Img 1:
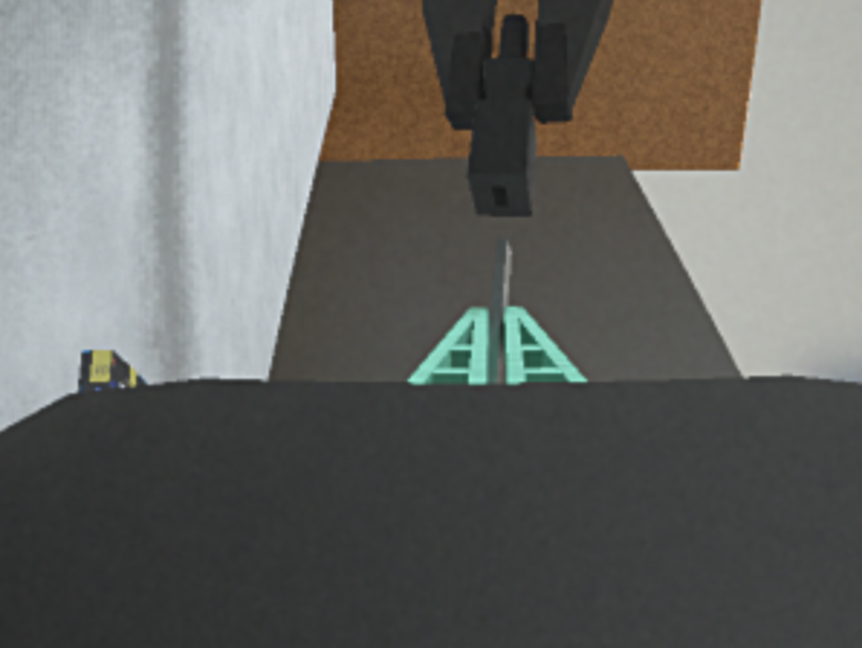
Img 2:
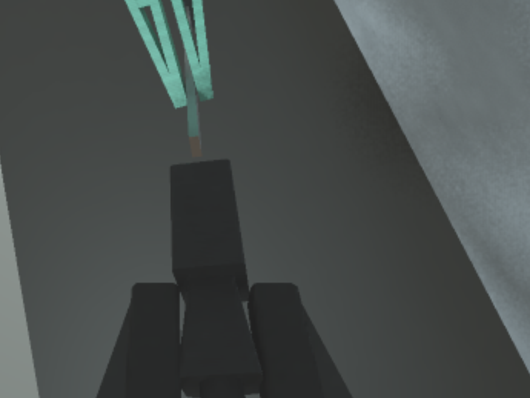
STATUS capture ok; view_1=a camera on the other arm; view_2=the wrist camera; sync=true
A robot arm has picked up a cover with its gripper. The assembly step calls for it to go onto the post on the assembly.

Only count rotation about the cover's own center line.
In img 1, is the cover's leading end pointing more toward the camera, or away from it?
Toward
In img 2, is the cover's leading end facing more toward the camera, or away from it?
Away
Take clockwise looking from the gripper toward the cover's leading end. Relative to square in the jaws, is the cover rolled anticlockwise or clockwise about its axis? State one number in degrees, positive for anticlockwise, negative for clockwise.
9
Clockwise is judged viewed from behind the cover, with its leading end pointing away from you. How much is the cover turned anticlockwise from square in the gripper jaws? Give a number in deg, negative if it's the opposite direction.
9
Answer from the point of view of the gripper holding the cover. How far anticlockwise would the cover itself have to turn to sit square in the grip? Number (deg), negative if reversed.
-9
